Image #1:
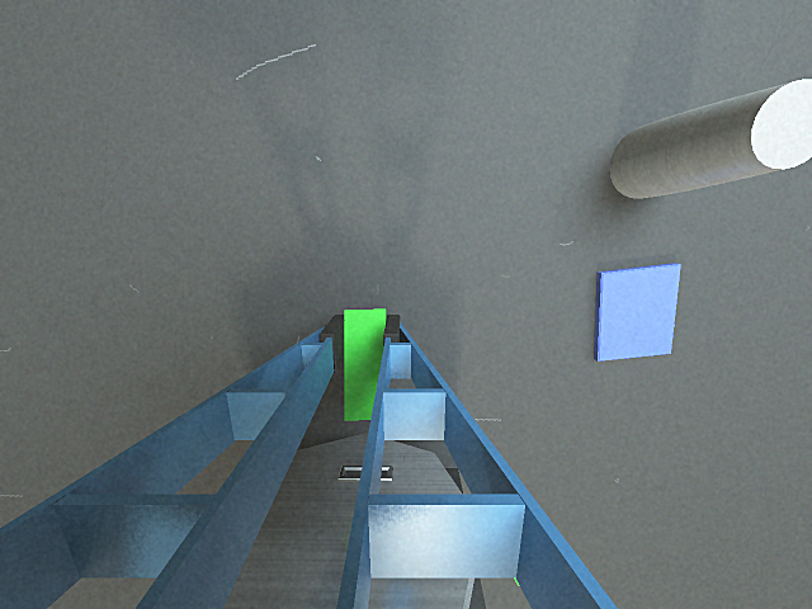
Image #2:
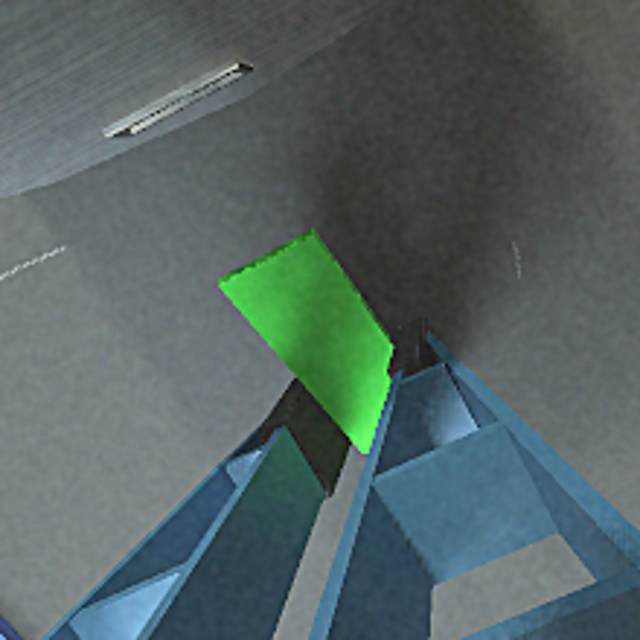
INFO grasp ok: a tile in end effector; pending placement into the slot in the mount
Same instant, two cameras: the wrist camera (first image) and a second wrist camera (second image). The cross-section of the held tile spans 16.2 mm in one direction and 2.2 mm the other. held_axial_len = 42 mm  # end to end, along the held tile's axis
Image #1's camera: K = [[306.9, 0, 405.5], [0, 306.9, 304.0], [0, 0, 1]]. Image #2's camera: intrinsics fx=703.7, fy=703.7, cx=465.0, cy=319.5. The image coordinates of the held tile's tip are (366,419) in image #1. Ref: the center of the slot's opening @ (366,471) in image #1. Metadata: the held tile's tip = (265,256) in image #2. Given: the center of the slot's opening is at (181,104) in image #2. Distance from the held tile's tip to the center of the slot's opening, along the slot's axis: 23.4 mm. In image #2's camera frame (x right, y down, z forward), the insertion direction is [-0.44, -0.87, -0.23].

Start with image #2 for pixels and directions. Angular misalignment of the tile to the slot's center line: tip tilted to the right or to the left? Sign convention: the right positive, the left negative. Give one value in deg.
-8
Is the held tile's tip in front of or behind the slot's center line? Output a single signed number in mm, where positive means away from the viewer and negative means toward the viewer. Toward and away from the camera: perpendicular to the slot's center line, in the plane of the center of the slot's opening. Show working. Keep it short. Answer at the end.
Image #2: tip at (265,256), slot at (181,104)
Image #1: tip at (366,419), slot at (366,471)
Let g be the gap along the axis, d the offset away from image #2's camera, and s the offset to the right in image #2
s ≈ -0.4 mm
In image #2 it looks 23.2 mm out along the axis: 0.98 g + 0.19 d = 23.2
In image #1 it looks 17.6 mm out along the axis: 0.73 g + 0.61 d + 0.32 s = 17.6
Solving: g = 23.5 mm, d = 1.0 mm
So: 1.0
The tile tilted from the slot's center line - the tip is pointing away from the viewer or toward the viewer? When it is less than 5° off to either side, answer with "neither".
toward
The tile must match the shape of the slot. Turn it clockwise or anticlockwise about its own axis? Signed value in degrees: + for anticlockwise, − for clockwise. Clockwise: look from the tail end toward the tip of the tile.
-1
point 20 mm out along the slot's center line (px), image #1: (364,428)
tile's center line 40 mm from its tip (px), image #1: (365,315)
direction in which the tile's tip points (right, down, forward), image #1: [0.02, 0.99, -0.11]
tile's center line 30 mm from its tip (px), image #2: (368,388)
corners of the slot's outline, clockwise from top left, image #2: (123,132), (231,74), (238,76), (133,132)
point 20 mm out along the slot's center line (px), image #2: (255,234)
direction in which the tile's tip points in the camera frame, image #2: [-0.43, -0.70, -0.57]
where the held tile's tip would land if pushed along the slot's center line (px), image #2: (179,106)
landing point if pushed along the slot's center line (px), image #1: (368,469)
